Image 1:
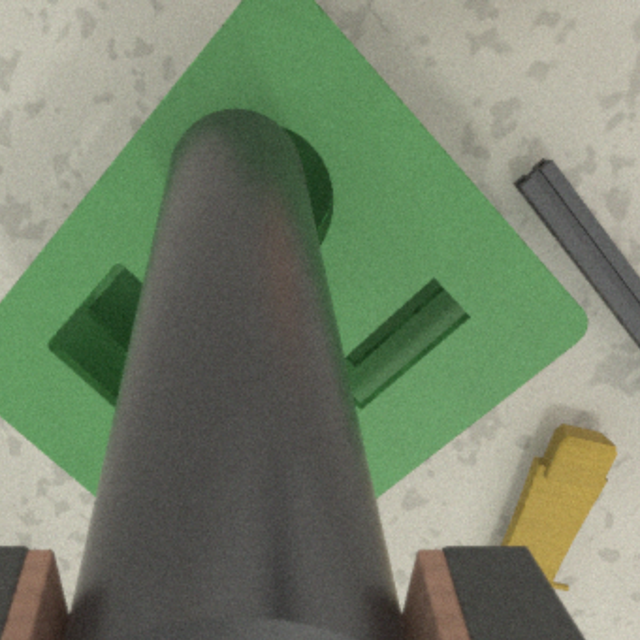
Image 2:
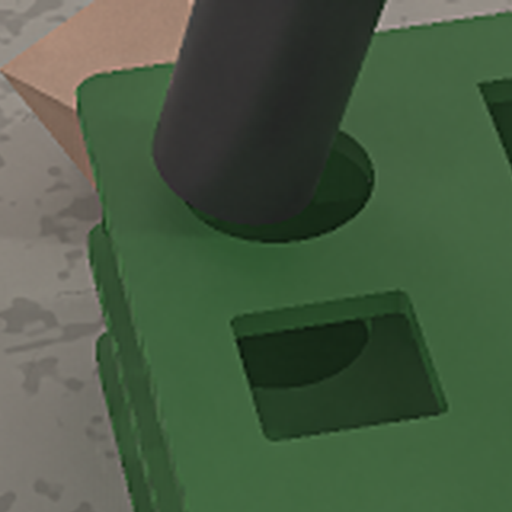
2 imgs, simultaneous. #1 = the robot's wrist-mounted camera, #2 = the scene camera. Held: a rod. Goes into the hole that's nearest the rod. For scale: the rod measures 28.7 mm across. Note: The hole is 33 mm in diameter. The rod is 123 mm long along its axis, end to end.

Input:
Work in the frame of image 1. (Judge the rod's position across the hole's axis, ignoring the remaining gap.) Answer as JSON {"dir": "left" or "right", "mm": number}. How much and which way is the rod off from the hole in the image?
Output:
{"dir": "left", "mm": 4.7}
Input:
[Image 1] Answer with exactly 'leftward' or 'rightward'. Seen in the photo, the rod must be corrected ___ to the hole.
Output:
rightward
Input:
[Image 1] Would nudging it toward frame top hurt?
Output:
Yes
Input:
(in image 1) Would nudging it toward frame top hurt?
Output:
Yes
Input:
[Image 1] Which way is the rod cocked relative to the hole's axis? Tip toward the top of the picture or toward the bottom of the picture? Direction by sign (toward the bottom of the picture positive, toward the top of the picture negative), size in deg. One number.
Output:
-14.5
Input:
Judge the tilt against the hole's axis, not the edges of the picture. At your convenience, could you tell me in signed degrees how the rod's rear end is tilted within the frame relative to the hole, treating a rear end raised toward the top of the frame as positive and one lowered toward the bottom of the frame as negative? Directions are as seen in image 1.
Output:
-14.5°
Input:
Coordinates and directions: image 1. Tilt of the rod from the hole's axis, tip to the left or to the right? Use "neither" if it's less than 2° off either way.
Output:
Left
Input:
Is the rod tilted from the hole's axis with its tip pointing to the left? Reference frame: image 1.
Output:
Yes
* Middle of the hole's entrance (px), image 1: (258, 204)
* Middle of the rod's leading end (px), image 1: (235, 180)
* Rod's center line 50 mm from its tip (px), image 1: (235, 290)
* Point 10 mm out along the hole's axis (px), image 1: (254, 210)
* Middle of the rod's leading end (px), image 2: (235, 162)
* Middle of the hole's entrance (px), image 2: (276, 177)
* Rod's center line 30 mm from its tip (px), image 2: (282, 21)
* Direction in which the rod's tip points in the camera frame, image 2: [-0.23, 0.53, 0.82]
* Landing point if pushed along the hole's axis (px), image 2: (235, 182)
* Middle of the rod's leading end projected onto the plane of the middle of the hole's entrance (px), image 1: (237, 179)
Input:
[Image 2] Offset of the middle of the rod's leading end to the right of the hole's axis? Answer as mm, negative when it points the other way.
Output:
-7.0
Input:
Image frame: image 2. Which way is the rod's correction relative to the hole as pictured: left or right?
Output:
Right
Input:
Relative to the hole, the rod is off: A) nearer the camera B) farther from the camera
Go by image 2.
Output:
A
